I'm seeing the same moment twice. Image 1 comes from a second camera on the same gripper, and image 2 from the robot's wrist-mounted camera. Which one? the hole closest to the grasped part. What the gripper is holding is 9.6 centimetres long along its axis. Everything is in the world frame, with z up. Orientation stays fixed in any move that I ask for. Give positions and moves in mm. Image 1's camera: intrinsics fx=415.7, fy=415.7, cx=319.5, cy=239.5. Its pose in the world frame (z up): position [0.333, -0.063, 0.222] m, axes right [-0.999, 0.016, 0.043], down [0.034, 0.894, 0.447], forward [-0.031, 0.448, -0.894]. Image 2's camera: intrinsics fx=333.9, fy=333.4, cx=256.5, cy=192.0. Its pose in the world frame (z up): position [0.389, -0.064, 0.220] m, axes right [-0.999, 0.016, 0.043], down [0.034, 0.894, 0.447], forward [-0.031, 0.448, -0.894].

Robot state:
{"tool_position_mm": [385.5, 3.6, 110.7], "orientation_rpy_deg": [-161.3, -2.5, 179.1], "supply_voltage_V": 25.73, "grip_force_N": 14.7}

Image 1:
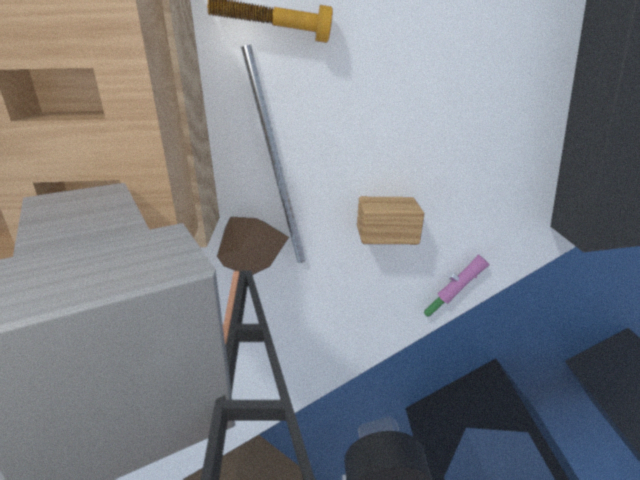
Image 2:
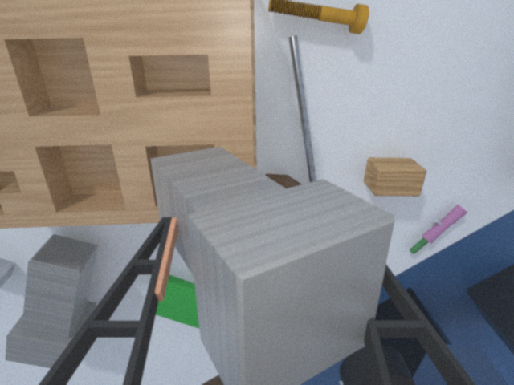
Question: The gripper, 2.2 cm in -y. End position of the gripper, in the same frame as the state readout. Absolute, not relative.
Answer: [385.5, -18.4, 110.7]
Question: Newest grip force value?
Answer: 14.7 N
